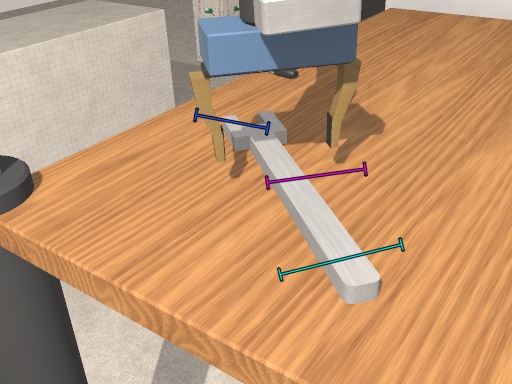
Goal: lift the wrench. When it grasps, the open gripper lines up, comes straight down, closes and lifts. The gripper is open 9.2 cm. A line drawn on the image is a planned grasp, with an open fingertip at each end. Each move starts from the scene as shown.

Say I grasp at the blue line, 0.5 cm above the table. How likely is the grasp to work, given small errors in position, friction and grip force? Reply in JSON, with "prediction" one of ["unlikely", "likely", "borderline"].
{"prediction": "unlikely"}

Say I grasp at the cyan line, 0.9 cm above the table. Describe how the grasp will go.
It swings in the fingers, since they grip too far from its center of mass.
